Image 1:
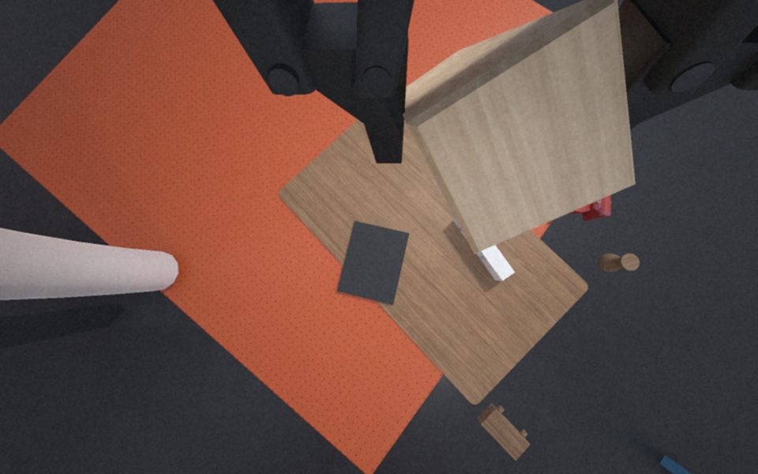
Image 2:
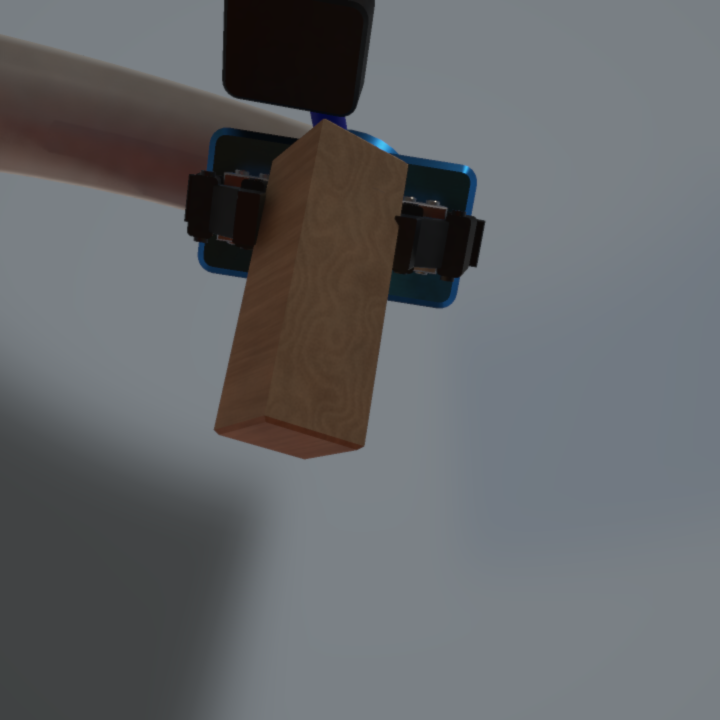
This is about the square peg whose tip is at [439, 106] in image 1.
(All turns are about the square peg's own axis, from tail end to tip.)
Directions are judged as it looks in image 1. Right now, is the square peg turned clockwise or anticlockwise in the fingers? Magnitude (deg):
Anticlockwise, 31 degrees
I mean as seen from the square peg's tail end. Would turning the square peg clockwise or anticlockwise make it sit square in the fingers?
Clockwise
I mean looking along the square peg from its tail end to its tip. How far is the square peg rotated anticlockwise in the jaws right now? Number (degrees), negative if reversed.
31
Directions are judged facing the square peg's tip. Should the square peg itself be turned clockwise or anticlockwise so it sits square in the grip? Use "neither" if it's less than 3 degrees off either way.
Anticlockwise
